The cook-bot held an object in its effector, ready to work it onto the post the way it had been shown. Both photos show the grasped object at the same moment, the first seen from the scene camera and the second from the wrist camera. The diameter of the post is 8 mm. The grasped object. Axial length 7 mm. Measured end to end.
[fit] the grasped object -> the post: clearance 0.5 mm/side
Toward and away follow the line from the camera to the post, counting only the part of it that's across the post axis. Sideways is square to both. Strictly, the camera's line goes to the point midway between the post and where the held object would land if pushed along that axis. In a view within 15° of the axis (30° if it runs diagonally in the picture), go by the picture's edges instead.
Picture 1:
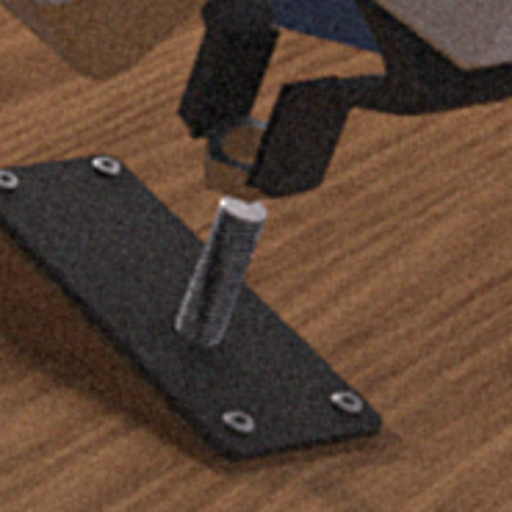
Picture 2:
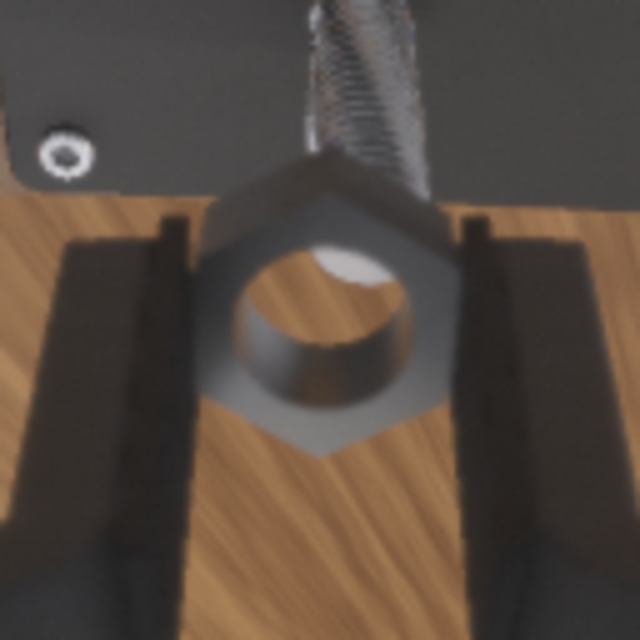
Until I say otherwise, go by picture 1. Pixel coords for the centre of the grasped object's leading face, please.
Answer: (245,175)
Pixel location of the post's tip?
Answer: (245,207)
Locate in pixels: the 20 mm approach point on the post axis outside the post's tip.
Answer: (282,107)
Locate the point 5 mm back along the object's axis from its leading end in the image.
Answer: (248,152)
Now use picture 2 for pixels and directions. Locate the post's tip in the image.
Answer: (369,240)
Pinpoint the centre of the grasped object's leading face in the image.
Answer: (326,270)
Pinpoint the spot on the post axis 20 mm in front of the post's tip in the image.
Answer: (379,497)
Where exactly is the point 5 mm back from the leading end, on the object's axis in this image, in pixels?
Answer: (325,315)
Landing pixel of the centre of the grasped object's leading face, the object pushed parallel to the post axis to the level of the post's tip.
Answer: (326,165)
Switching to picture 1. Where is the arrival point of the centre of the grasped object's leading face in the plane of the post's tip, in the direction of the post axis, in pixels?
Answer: (228,221)
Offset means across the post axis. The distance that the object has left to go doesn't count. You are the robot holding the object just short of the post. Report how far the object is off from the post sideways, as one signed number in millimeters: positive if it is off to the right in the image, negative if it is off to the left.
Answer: -1.7 mm
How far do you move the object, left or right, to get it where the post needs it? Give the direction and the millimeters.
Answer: 1.7 mm right
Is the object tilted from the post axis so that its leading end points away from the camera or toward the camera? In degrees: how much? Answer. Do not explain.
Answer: away, 12 degrees
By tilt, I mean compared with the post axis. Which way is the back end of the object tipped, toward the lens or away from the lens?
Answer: Toward the lens
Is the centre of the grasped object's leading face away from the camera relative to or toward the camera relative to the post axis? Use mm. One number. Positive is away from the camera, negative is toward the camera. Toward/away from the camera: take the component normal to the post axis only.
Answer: -6.2
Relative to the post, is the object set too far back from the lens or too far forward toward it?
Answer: Too far forward toward the lens, 6.2 mm.
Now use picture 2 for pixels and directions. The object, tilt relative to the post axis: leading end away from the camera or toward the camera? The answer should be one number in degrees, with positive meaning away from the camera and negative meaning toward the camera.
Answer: +16
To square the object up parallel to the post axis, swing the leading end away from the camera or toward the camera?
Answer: toward
